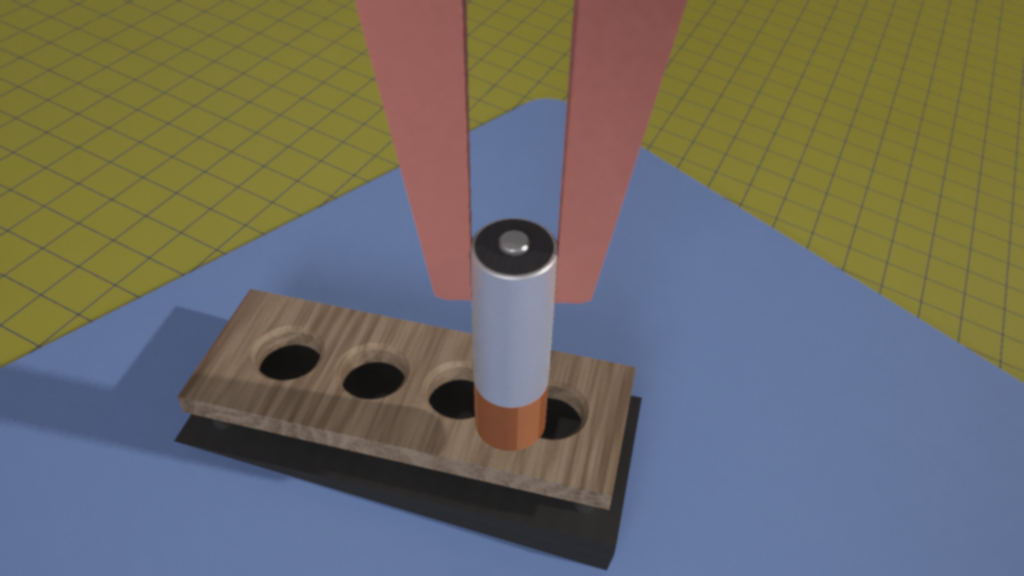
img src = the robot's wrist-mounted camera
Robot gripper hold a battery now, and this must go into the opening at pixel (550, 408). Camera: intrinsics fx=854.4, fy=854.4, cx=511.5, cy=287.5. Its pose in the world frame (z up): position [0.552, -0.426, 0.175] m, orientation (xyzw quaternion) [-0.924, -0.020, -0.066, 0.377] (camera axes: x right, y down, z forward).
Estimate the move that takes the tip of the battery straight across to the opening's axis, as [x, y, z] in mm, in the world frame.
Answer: [9.4, 11.7, 0.7]
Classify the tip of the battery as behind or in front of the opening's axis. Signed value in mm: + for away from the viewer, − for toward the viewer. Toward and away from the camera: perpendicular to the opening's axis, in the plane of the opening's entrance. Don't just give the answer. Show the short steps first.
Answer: Tip at (510, 422), opening at (550, 408)
Gap along the axis ≈ 10.4 mm
Pushed straight in, it lands at (508, 452)
Its miss has a component of 46.6 px toward the viewer
Scale that way ≈ 3.74 px/mm
Offset = 46.6 / 3.74 = 12.5 mm
So: -12.5
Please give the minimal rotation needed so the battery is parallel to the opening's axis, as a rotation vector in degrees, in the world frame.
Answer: [-3, 1, 0]
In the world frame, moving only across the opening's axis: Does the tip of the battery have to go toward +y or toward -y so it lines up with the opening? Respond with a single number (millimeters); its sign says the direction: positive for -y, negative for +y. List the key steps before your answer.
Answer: Move to the right ≈ 8.3 mm, along [0.99, -0.09, 0.11]
Move away from the viewer ≈ 12.5 mm, along [0.09, 1.00, -0.02]
y: 8.3 × -0.09 + 12.5 × 1.0 = 11.8 mm
So: -11.8
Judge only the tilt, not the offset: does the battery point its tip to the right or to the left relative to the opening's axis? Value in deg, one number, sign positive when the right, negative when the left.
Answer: 1
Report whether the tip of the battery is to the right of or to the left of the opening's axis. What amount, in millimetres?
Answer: 8.3 mm left
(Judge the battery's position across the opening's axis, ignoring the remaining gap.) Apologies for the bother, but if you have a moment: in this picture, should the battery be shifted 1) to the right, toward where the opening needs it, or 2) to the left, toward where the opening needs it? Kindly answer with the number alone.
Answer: 1
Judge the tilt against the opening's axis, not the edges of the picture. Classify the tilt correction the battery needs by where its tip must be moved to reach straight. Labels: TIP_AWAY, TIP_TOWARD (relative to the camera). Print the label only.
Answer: TIP_TOWARD
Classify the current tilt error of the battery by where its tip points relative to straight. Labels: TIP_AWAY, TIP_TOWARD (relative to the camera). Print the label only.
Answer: TIP_AWAY
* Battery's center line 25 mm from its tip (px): (511, 344)
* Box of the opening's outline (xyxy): [516, 382, 584, 436]
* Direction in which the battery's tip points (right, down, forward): [-0.01, 0.68, 0.73]
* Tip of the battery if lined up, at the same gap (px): (553, 378)
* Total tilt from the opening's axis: 3 degrees
